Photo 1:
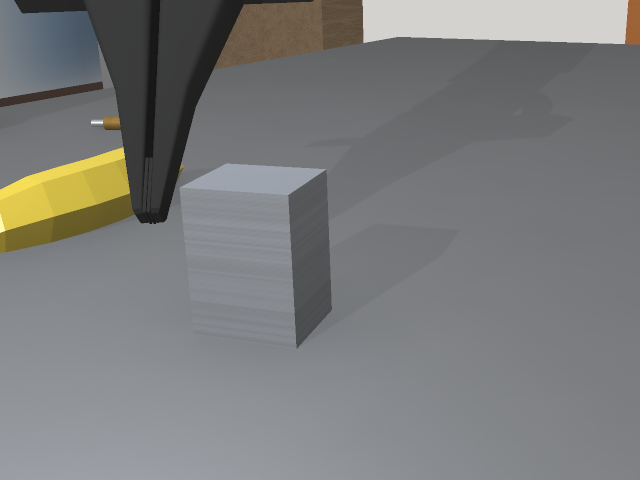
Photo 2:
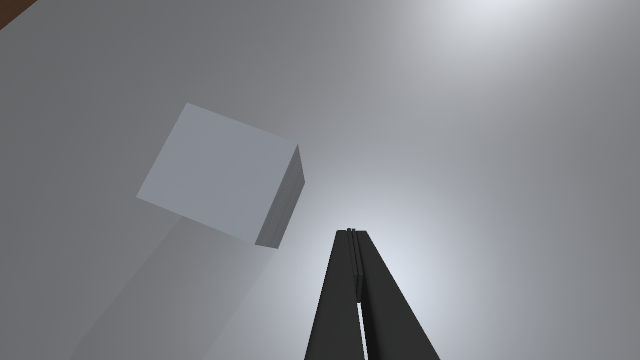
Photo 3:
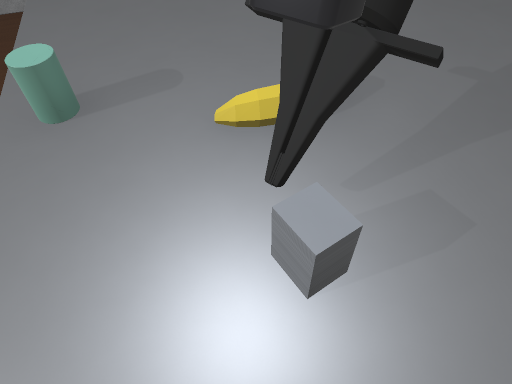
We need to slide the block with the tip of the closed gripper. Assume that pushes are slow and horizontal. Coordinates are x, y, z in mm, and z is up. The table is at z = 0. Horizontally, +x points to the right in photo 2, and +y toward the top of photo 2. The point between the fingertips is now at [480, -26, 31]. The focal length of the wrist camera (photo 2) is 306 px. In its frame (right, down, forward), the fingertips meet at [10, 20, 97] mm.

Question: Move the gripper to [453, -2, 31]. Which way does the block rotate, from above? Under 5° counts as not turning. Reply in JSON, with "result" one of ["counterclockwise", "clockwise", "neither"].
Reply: {"result": "counterclockwise"}
